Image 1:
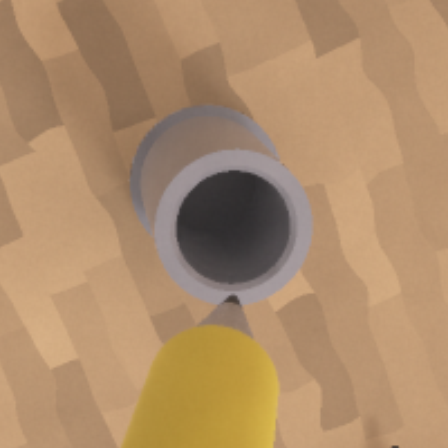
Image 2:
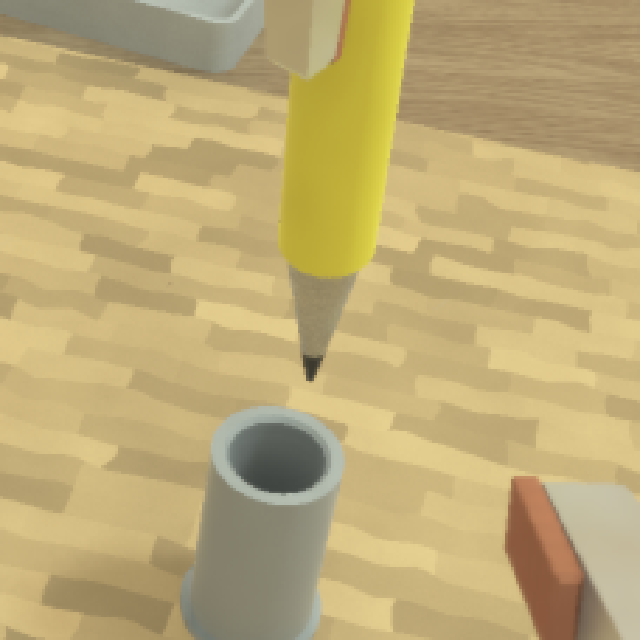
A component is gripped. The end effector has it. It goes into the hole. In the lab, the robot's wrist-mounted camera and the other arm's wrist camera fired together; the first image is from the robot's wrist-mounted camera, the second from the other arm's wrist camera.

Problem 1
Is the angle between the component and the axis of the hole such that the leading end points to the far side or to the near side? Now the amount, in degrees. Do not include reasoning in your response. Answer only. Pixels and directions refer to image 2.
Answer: far side, 11 degrees
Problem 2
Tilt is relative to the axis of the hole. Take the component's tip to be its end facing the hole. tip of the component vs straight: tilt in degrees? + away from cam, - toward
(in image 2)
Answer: +11°
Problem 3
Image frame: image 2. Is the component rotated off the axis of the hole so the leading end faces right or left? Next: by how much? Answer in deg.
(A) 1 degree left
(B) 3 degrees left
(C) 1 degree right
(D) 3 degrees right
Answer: D
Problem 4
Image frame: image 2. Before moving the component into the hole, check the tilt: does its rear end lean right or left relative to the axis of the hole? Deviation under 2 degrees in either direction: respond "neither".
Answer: left
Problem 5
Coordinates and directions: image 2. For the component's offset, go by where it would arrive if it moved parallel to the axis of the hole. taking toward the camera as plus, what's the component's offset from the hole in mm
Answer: +5.1 mm
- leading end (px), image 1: (233, 299)
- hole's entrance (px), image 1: (233, 229)
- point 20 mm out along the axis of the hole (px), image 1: (250, 256)
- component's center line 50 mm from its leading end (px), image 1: (203, 429)
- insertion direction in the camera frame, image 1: [-0.08, -0.30, 0.95]
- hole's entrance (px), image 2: (277, 453)
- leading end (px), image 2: (310, 378)
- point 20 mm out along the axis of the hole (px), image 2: (291, 378)
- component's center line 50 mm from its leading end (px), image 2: (333, 182)
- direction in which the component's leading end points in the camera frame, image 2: [-0.02, 0.66, 0.75]
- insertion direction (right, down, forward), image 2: [-0.10, 0.78, 0.62]
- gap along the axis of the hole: 25.6 mm
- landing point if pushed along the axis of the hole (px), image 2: (291, 476)
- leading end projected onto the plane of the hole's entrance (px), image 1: (214, 260)
